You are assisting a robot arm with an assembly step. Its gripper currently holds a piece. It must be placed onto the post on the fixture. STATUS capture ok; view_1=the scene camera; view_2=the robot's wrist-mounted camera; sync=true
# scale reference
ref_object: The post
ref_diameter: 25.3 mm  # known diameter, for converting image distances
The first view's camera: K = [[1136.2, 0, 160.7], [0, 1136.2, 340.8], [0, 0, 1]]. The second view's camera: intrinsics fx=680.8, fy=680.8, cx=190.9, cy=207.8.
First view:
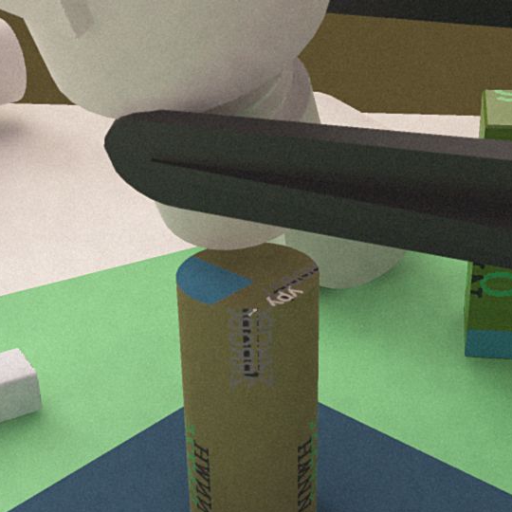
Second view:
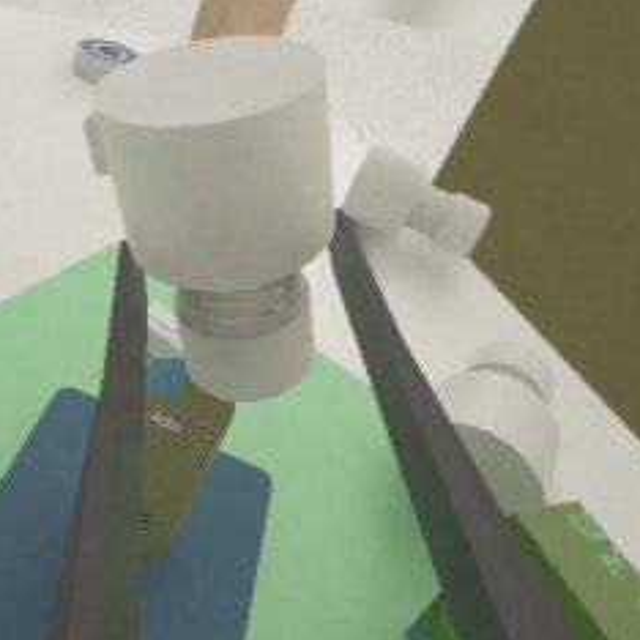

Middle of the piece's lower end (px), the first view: (242, 181)
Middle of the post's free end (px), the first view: (247, 273)
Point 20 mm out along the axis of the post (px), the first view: (244, 167)
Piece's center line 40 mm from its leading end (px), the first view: (182, 8)
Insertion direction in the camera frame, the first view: [0.06, 0.85, 0.52]
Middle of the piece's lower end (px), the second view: (249, 353)
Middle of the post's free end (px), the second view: (186, 394)
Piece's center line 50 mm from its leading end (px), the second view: (223, 181)
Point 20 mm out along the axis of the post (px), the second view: (211, 336)
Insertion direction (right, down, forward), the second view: [-0.29, 0.81, 0.50]
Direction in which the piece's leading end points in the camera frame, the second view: [0.16, 0.84, 0.51]
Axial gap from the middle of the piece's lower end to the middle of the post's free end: 10.9 mm
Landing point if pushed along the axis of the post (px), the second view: (235, 383)
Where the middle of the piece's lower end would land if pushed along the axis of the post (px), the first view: (244, 235)
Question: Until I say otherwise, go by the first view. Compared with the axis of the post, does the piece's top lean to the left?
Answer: Yes
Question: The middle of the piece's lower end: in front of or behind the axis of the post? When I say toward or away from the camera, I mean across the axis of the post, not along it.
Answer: Behind
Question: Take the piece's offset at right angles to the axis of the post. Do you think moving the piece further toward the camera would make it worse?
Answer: No
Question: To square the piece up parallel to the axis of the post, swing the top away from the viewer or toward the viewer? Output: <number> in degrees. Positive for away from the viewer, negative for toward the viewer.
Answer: 23
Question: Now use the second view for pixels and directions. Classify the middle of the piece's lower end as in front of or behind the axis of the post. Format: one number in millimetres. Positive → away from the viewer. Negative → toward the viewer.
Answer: 11.5
